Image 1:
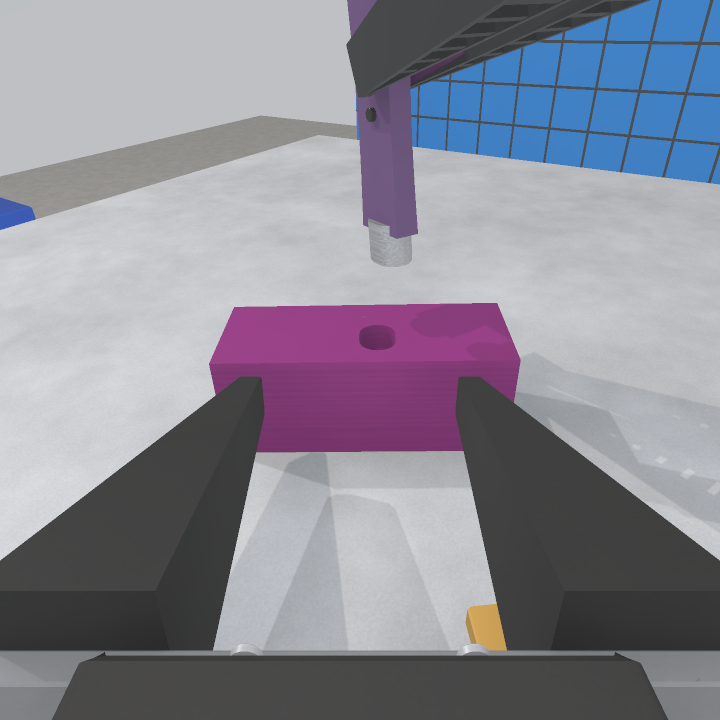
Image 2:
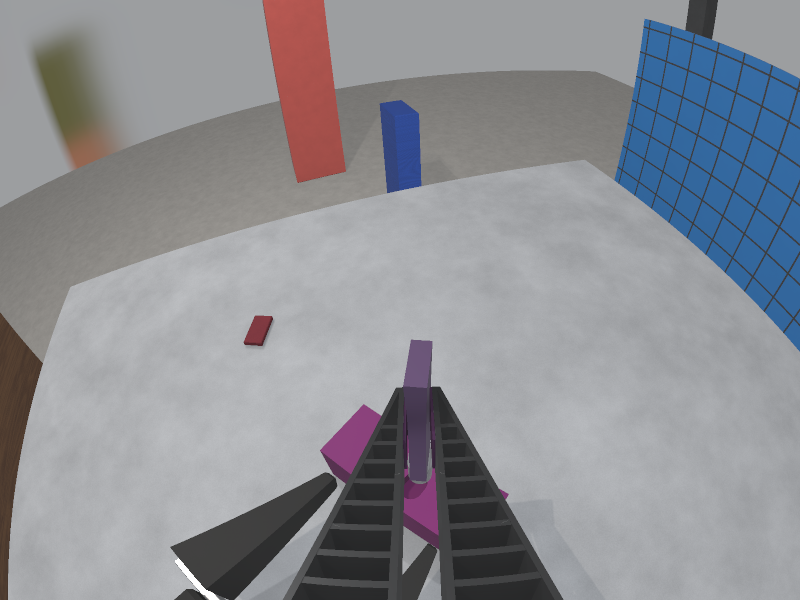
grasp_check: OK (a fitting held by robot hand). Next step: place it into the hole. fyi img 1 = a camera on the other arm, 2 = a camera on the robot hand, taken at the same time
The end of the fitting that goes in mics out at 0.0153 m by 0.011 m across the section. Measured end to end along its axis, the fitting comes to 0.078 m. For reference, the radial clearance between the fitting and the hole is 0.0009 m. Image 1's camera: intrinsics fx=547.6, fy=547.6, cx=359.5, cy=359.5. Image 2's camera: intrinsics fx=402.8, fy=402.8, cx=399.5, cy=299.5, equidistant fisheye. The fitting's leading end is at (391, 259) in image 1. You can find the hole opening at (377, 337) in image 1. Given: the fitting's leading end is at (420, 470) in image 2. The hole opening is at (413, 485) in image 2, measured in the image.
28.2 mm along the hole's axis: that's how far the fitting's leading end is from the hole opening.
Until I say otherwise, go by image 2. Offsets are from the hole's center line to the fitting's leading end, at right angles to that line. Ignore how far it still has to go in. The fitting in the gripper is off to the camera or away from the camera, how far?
To the camera, 2.3 mm.
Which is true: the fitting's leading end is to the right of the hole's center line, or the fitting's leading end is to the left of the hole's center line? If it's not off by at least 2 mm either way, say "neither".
right
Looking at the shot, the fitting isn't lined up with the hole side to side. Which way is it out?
Right
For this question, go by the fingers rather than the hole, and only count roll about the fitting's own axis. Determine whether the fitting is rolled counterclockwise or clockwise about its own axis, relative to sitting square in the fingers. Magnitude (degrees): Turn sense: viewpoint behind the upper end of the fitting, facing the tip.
clockwise, 7.3°
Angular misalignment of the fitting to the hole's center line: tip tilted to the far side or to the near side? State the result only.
near side
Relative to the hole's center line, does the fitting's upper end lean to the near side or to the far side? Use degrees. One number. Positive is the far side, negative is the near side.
5.6
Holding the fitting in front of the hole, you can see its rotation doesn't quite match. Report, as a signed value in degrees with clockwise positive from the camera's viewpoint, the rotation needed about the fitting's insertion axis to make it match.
+29.8 degrees
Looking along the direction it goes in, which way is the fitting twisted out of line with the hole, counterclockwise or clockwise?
It's twisted 29.8° counterclockwise out of line.
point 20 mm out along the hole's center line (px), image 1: (377, 284)
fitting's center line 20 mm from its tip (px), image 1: (387, 196)
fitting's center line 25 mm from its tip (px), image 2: (420, 444)
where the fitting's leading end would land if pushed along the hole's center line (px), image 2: (421, 488)
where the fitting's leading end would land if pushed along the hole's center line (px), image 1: (390, 335)
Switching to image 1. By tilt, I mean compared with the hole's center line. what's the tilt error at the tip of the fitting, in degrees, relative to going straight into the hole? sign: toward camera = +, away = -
+4.6°
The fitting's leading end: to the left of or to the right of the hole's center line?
right
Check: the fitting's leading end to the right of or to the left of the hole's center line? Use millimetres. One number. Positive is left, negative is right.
-4.6
